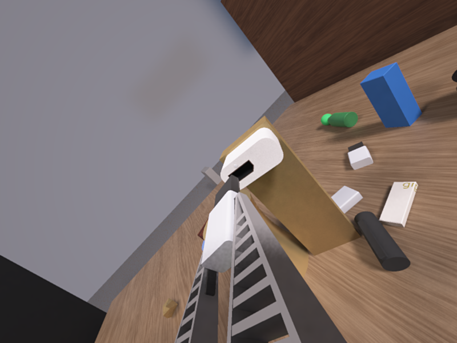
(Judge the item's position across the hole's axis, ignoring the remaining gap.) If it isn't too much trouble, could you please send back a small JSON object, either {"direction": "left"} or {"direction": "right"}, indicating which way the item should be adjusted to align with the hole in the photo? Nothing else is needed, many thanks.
{"direction": "right"}
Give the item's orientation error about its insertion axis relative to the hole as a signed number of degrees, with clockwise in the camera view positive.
-14.6°
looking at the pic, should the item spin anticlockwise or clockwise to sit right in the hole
clockwise
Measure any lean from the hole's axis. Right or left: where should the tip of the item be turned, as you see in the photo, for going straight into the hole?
right
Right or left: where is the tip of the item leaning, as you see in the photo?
left
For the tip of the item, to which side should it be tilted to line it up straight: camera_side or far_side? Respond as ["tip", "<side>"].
["tip", "far_side"]
